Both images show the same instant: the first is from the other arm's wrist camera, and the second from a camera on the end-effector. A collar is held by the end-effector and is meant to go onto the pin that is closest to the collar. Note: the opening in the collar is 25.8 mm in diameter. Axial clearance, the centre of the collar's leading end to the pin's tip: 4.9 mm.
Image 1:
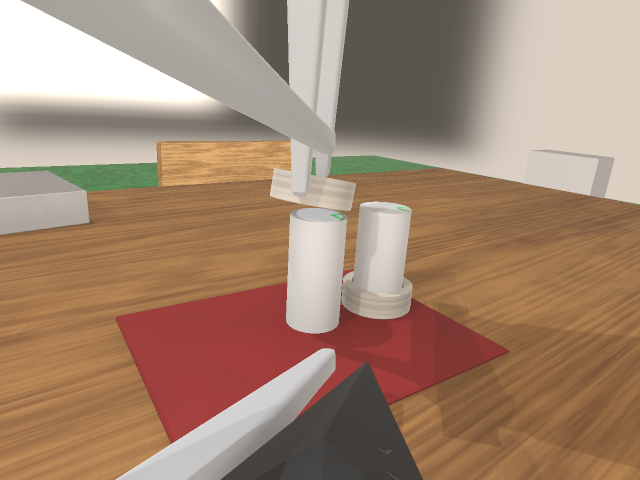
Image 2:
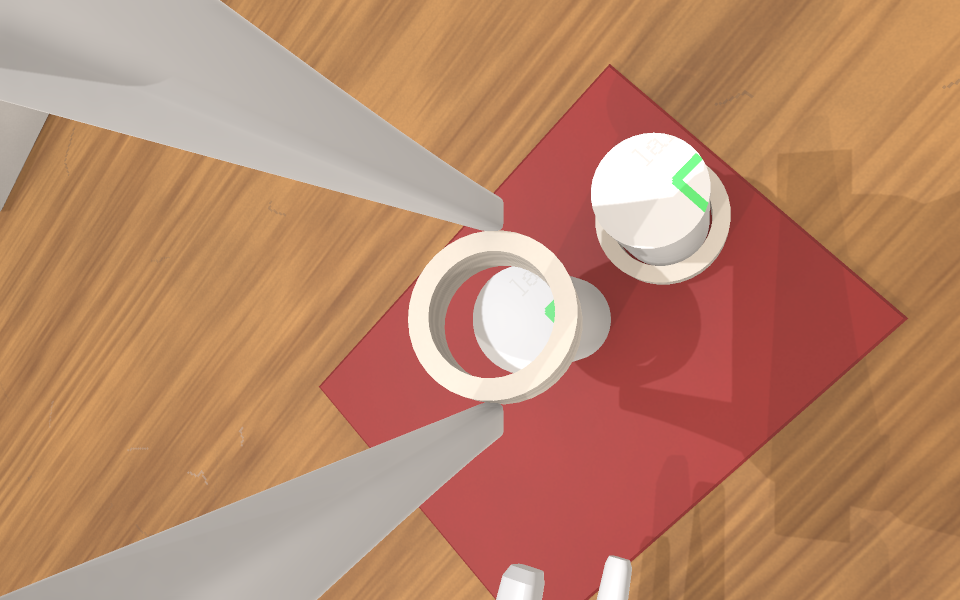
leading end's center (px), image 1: [310, 203]
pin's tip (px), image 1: [318, 214]
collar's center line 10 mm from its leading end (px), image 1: [314, 179]
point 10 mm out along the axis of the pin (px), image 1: [320, 191]
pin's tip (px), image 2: [524, 319]
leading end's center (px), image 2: [502, 323]
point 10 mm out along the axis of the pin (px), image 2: [511, 319]
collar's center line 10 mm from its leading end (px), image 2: [492, 314]
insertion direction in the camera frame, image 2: [0.32, 0.03, 0.95]
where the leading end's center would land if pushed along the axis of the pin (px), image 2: [508, 323]
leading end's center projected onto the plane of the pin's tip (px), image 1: [309, 214]
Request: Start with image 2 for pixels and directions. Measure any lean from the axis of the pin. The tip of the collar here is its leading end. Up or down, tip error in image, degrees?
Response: Down 10.6°
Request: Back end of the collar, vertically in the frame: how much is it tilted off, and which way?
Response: 10.6°, up
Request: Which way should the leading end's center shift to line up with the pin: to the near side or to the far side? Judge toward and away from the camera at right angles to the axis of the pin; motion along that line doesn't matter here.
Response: near side
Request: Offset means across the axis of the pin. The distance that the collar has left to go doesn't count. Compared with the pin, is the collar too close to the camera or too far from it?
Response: Too far
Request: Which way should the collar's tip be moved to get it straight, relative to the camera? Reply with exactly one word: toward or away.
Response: toward
